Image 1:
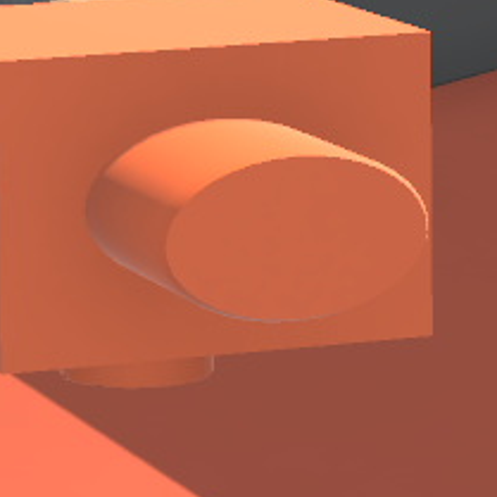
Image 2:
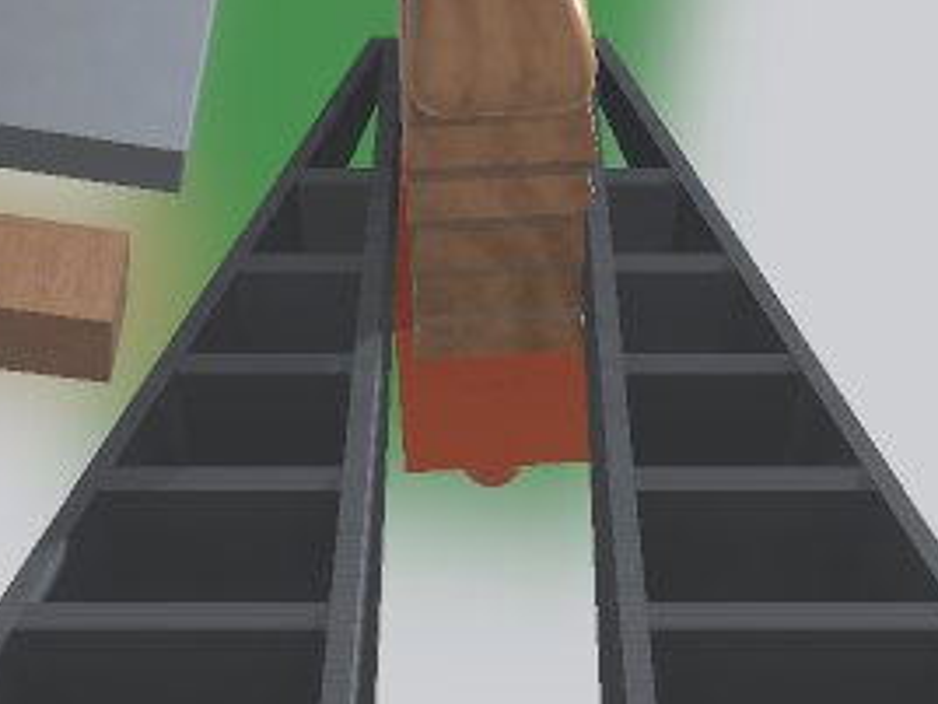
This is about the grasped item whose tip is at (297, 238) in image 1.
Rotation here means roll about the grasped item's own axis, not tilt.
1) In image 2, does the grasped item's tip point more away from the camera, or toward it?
away
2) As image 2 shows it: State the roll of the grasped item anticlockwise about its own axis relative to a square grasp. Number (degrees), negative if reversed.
+4
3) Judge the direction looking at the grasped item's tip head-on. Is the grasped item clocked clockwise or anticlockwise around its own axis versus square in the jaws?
clockwise
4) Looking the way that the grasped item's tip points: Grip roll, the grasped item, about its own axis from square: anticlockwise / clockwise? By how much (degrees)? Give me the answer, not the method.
anticlockwise, 4 degrees
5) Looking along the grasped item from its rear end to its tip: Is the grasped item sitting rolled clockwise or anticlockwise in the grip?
anticlockwise
